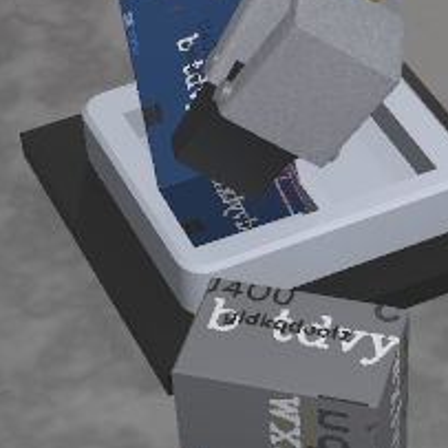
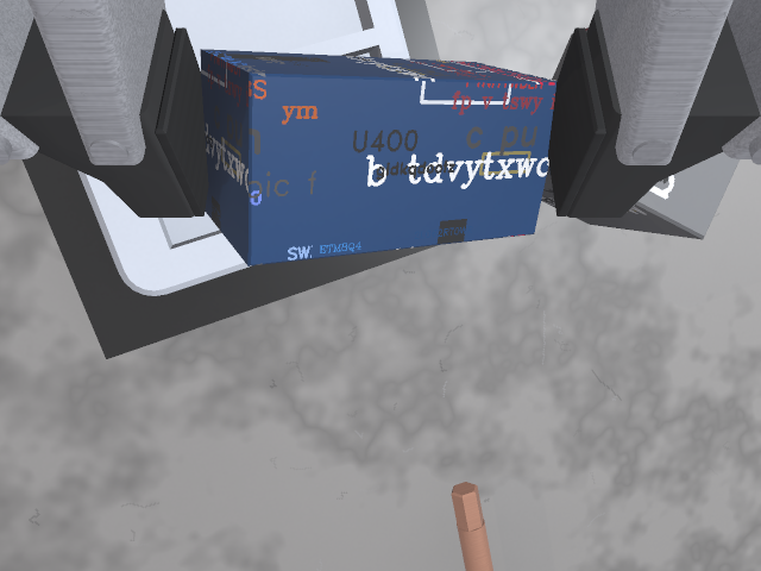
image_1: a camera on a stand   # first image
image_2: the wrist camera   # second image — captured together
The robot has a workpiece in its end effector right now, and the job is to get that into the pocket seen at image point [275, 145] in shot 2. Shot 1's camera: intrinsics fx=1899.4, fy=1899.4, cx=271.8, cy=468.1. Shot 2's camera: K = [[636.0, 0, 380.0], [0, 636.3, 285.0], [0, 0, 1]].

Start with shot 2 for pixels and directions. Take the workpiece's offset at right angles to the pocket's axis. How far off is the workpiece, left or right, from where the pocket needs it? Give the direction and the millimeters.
11.1 mm right

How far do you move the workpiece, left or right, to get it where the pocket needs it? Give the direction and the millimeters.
11.1 mm left

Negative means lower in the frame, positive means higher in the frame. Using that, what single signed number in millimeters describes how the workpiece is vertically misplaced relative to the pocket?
+1.9 mm

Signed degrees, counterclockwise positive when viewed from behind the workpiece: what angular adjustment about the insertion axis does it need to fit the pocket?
+16

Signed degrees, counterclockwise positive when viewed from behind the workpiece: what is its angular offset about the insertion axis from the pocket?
-16

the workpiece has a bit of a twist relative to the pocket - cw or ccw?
cw

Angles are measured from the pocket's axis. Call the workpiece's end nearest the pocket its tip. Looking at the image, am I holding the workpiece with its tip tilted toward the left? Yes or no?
Yes

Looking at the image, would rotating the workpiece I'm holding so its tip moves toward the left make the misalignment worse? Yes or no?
Yes

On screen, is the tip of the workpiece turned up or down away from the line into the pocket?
up

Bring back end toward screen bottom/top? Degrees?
Toward screen top, 16°

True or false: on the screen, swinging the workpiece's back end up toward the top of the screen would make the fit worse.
False

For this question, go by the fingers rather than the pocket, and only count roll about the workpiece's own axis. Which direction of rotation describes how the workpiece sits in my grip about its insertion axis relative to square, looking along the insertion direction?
Clockwise
